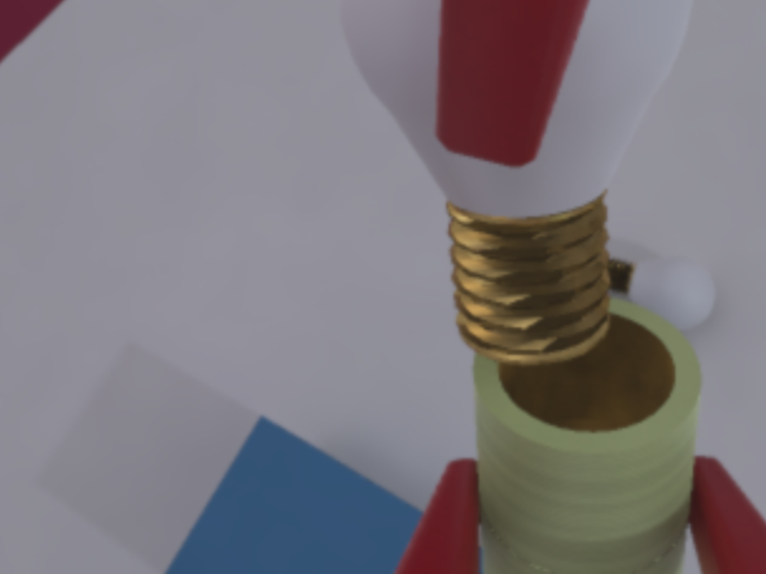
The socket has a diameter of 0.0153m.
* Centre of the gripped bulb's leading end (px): [533, 326]
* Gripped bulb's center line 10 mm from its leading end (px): [527, 225]
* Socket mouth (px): [585, 366]
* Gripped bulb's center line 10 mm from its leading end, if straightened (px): [532, 234]
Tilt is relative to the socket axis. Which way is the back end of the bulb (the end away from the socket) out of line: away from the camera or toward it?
Away from the camera
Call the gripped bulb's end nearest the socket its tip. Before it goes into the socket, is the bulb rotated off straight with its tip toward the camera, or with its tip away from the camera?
It's rotated with its tip toward the camera.
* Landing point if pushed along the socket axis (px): [533, 336]
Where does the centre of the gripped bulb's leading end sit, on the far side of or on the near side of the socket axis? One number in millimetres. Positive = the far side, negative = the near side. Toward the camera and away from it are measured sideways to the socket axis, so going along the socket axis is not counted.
3.6
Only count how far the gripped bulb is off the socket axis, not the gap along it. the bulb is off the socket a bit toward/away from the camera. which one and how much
away, 3.6 mm
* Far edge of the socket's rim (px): [583, 309]
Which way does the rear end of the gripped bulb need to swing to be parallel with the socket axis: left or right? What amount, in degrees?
Right, 2.8°
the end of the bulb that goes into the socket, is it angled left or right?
right
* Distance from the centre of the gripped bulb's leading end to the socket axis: 5.8 mm
